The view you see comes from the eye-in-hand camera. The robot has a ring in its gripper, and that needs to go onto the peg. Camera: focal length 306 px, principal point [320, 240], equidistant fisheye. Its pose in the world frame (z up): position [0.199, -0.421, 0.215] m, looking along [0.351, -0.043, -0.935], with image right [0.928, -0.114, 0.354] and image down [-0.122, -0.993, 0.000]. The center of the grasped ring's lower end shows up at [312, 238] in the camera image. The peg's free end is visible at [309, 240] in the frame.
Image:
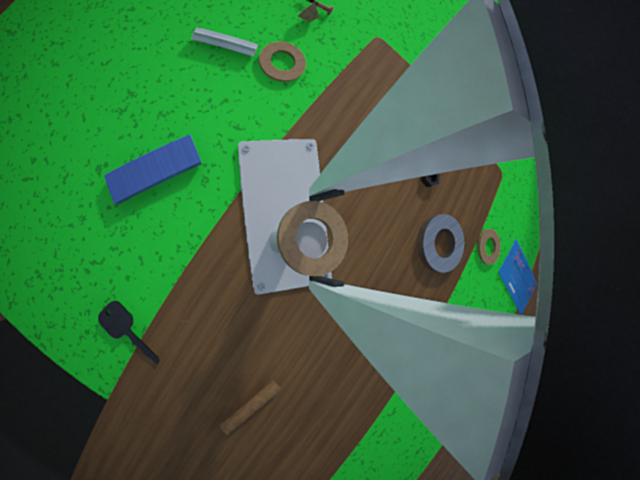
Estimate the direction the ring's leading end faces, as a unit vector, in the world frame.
[-0.09, -0.06, -0.99]

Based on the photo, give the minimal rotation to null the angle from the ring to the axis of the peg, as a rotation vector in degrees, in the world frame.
[4, -5, 0]

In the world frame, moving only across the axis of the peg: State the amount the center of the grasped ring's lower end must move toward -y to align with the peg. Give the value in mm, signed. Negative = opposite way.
1.0

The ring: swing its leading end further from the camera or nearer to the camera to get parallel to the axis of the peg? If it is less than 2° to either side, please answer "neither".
Further

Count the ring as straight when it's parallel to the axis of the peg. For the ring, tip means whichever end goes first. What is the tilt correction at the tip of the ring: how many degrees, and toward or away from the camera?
5° away from the camera

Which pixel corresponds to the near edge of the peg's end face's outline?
[291, 240]

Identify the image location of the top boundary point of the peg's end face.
[309, 221]

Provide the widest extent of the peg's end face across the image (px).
38 px

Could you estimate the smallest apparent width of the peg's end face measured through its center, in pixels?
36 px

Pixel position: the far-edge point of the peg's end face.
[327, 240]

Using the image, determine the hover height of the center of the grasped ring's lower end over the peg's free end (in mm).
2.2 mm

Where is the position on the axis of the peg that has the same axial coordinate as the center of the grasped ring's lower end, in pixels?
[311, 240]

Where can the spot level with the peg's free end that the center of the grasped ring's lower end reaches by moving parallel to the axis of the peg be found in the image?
[310, 238]
